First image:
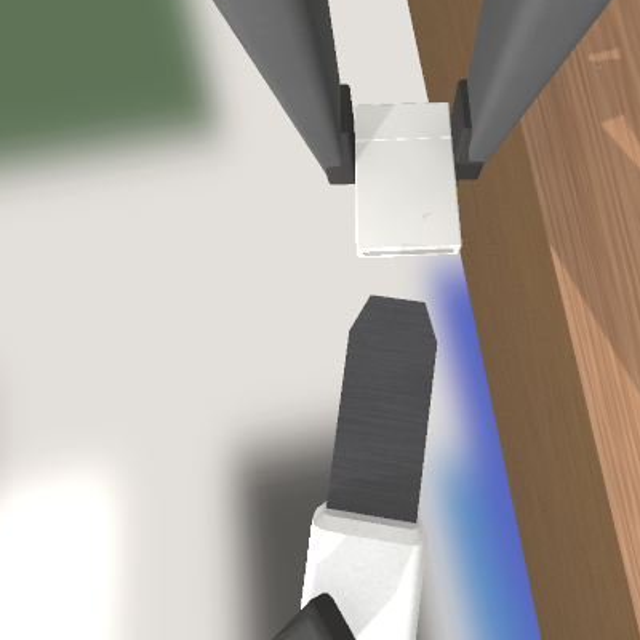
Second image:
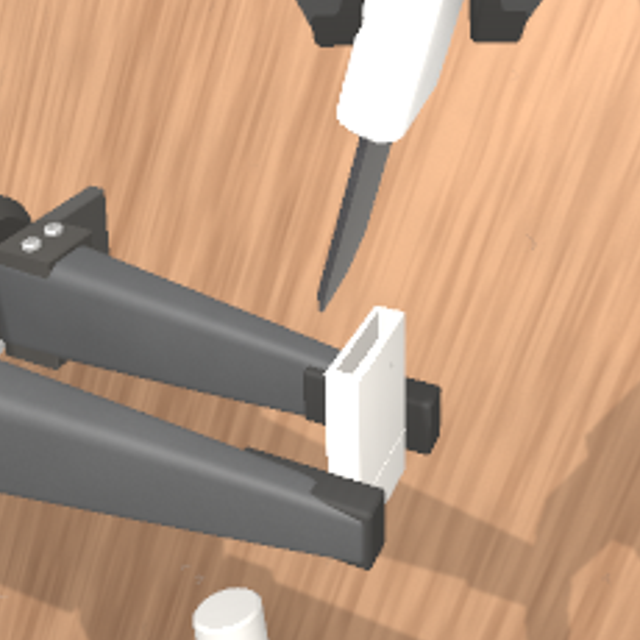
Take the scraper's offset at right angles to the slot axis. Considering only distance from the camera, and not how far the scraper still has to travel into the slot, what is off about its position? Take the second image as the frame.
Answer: It is too close to the camera
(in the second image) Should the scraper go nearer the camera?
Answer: No
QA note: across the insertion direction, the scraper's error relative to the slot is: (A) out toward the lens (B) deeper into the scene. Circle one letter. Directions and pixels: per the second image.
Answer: A
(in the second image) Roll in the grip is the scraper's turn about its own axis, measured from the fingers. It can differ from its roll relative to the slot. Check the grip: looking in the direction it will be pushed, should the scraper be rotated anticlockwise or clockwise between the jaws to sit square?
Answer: It should be rotated anticlockwise between the jaws.
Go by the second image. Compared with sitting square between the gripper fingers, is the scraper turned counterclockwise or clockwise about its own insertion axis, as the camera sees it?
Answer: Clockwise
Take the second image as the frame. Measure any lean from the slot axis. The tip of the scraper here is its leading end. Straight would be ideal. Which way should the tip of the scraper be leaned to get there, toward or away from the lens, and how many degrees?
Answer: Toward the lens, 16.6°
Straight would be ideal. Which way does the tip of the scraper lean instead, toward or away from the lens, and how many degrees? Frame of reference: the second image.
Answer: Away from the lens, 16.6°
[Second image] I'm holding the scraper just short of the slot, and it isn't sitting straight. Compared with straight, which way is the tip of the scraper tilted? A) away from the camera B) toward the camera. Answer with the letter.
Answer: A
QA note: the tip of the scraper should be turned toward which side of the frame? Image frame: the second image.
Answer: Right
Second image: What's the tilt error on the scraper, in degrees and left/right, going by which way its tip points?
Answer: 12.6° left
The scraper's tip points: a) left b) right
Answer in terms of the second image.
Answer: a
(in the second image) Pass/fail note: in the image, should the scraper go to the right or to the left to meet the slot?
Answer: To the right
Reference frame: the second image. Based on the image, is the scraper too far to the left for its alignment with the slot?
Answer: Yes
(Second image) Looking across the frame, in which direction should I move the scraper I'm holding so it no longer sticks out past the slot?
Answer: To the right.
